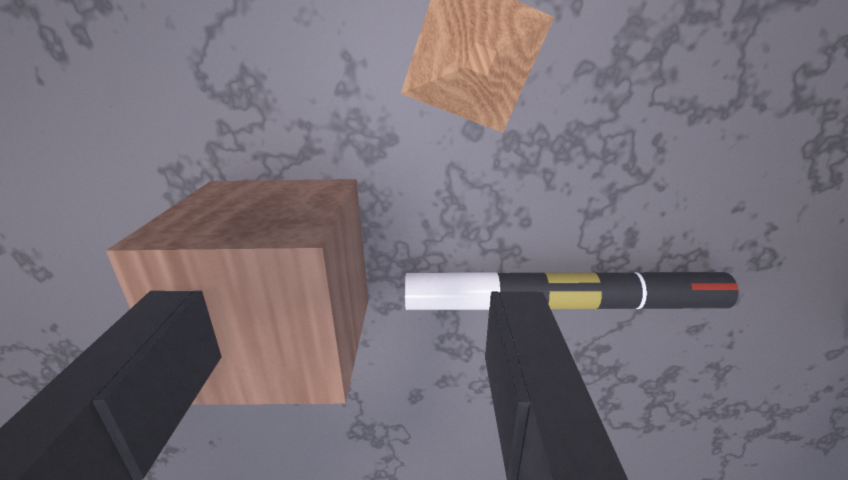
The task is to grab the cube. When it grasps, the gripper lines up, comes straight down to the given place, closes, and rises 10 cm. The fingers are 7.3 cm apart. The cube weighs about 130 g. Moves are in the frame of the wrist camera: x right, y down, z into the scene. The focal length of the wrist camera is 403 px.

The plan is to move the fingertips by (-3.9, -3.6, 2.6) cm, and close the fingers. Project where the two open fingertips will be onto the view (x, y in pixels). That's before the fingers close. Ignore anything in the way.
(138, 200) and (357, 201)

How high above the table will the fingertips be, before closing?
3.3 cm

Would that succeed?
Yes

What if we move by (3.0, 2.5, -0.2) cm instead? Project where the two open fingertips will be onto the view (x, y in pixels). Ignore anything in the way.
(324, 421) and (603, 423)
